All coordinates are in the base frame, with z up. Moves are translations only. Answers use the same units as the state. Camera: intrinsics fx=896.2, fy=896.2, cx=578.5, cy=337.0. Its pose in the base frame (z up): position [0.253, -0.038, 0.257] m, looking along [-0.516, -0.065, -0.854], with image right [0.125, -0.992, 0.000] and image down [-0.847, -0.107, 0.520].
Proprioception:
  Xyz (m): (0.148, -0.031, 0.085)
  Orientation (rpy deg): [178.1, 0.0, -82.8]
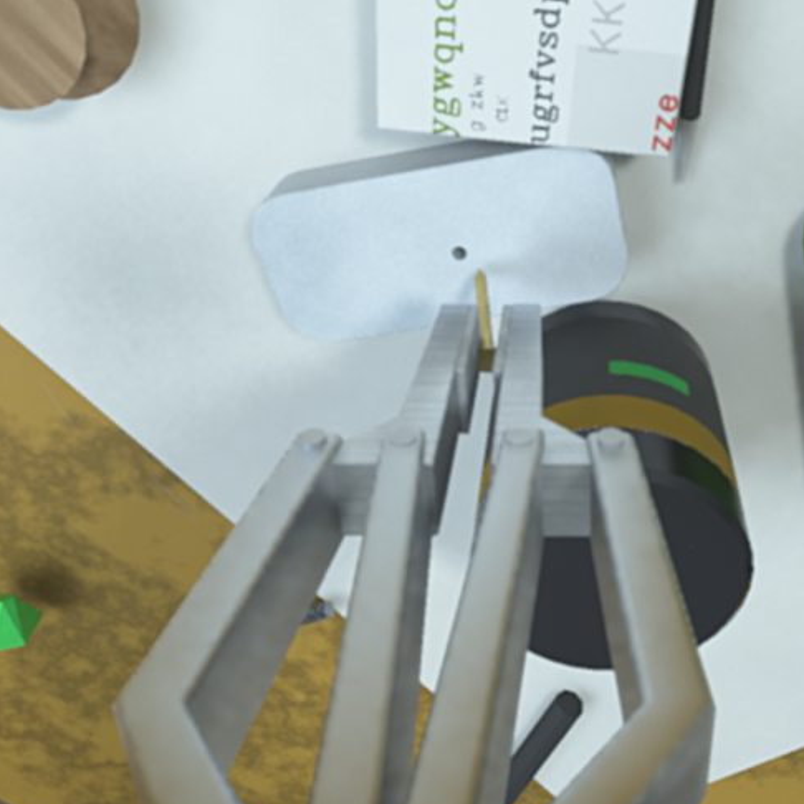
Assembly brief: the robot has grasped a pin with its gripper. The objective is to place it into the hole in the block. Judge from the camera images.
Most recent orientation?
[178.1, 0.0, -82.8]

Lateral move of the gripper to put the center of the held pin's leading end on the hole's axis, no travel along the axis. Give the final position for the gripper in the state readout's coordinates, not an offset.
(0.152, -0.026, 0.085)
